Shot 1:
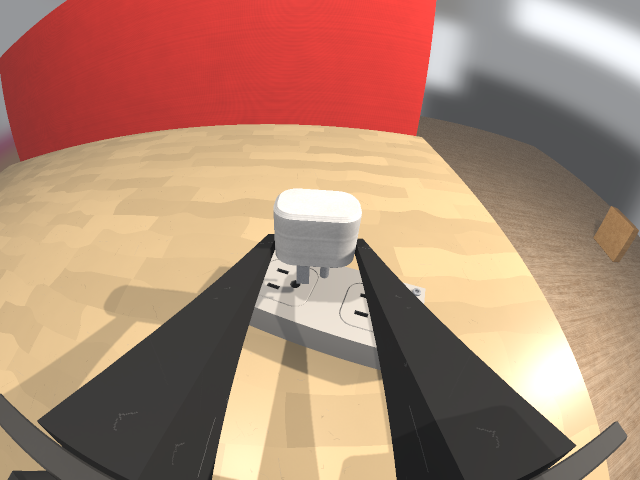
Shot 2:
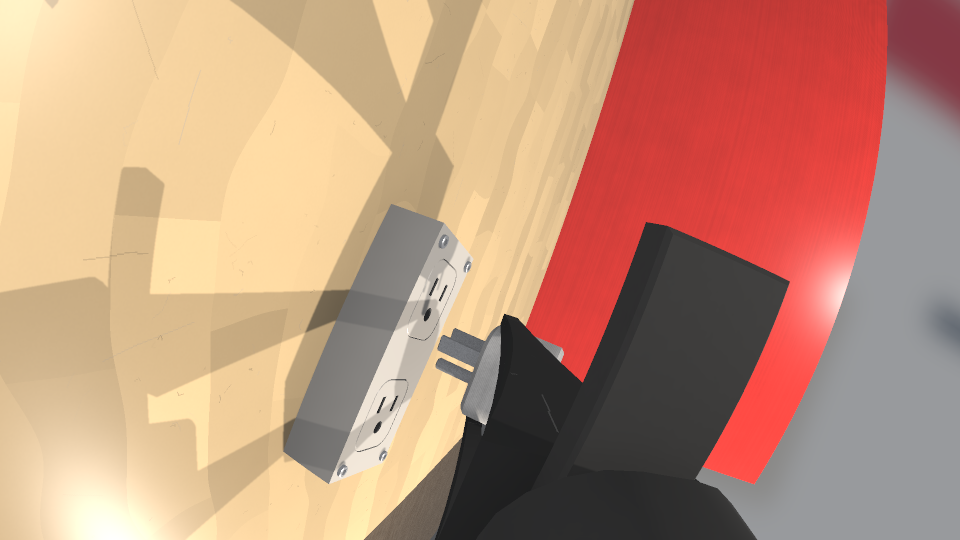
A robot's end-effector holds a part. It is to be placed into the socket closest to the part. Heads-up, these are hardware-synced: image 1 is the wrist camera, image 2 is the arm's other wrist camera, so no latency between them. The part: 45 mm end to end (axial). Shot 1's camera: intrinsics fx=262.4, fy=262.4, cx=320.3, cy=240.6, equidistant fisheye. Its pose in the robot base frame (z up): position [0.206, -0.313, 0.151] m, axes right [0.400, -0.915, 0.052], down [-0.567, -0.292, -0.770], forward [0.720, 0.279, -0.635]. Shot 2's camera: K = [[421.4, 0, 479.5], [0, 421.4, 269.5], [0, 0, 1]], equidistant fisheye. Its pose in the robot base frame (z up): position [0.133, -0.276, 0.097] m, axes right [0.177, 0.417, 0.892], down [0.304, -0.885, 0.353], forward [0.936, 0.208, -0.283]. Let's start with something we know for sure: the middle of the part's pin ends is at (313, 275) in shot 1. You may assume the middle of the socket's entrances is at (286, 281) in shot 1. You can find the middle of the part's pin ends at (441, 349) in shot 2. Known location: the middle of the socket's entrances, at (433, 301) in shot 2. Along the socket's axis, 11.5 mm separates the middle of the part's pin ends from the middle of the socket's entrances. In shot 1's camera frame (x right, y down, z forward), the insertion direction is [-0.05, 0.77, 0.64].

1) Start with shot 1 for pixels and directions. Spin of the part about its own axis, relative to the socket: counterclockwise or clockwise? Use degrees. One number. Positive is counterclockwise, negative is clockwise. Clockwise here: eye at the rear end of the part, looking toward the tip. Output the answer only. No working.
+19

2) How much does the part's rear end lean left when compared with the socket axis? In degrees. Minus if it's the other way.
-1

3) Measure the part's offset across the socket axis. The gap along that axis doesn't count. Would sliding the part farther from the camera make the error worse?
No

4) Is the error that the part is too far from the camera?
No
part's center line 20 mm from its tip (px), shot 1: (315, 245)
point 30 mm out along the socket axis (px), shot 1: (283, 241)
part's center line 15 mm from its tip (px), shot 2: (475, 365)
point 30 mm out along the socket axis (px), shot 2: (500, 330)
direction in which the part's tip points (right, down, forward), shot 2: [-0.90, -0.36, 0.25]
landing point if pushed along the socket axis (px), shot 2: (417, 338)
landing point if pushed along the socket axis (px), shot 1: (312, 288)
